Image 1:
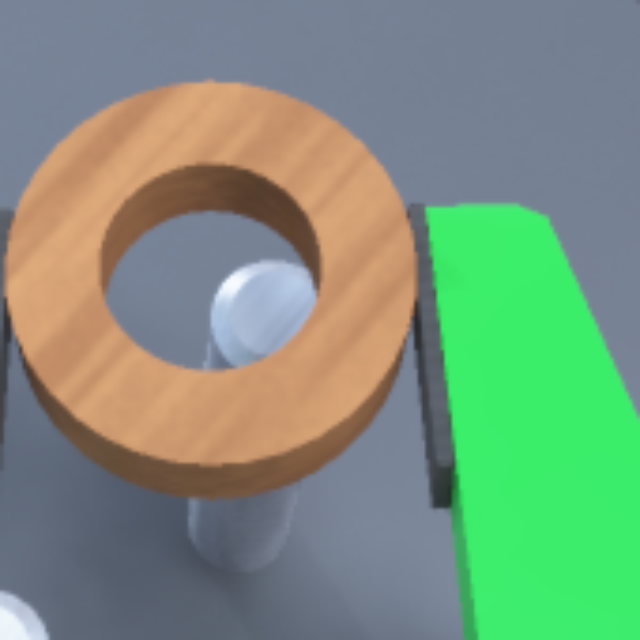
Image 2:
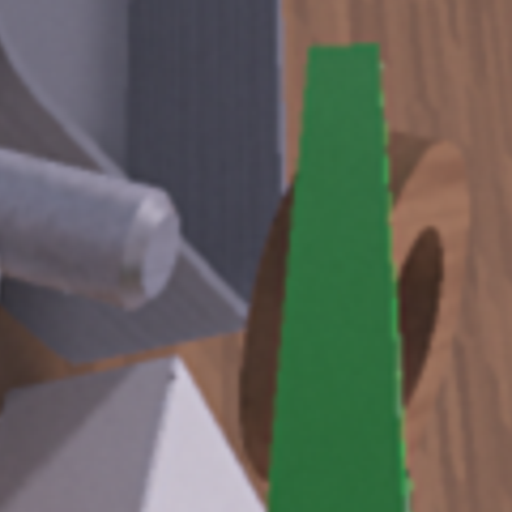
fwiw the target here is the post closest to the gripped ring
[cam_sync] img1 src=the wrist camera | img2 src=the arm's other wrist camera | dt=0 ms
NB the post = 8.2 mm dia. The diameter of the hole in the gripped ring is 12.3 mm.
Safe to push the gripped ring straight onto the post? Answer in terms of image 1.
Not yet. Tilt the gripped ring's tail end 3° to the right, pivoting on its leading end. Shift the gripped ring 3.9 mm to the right and 5.1 mm away from the viewer. Then guide it straight on.

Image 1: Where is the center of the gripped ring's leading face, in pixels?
(210, 309)

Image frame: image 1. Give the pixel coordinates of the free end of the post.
(276, 313)

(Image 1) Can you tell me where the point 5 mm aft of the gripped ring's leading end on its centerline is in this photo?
(210, 276)

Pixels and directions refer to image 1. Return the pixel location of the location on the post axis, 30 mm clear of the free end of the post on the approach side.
(314, 103)

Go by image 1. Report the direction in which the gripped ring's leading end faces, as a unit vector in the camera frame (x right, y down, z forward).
[0.03, 0.47, 0.88]

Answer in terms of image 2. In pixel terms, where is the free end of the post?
(161, 253)

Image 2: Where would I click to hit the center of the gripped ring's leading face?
(309, 300)

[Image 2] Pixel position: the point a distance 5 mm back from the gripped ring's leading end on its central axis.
(385, 318)

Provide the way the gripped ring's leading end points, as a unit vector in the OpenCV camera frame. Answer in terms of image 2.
[-0.93, -0.18, 0.32]

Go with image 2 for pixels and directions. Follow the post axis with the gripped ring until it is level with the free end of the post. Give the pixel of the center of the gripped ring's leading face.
(126, 252)

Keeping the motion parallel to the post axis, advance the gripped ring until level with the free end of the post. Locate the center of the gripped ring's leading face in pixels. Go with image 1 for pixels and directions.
(203, 380)
